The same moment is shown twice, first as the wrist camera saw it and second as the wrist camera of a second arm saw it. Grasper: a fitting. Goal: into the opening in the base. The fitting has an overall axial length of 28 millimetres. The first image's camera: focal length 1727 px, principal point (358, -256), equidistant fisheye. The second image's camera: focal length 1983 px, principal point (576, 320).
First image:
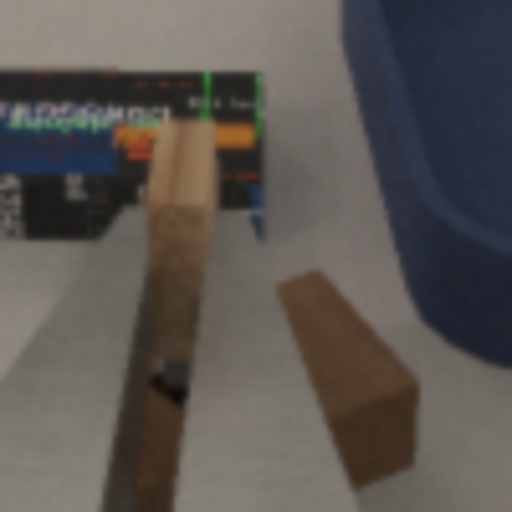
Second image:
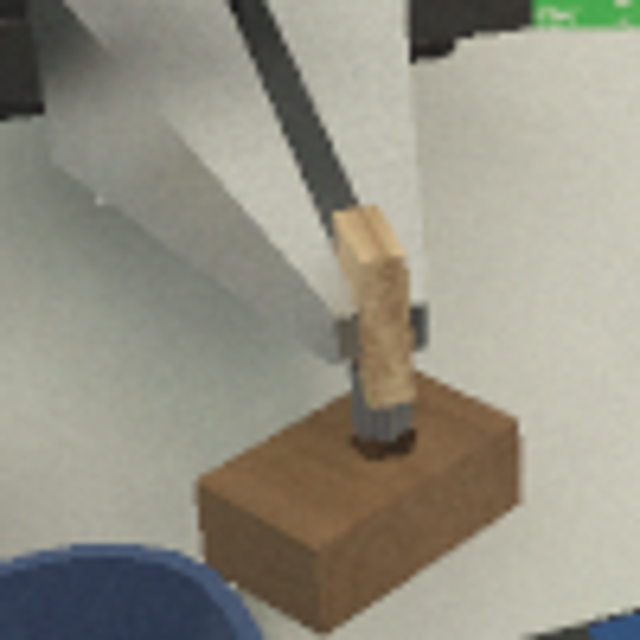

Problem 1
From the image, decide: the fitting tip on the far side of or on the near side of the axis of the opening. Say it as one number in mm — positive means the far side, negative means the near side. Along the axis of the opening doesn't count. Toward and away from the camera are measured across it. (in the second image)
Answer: 0
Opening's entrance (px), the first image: (190, 379)
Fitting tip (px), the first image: (191, 366)
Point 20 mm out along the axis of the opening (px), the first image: (183, 239)
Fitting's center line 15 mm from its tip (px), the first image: (185, 261)
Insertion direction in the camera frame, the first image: [-0.02, 0.92, 0.39]
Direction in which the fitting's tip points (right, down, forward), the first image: [-0.02, 0.92, 0.39]
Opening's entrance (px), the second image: (384, 441)
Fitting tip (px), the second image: (382, 425)
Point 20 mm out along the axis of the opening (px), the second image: (375, 306)
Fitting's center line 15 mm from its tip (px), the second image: (375, 325)
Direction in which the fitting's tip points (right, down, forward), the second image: [0.01, 0.86, 0.51]
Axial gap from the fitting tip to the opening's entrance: 2 mm
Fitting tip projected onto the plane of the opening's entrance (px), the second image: (383, 440)
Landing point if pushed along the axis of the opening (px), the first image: (192, 381)
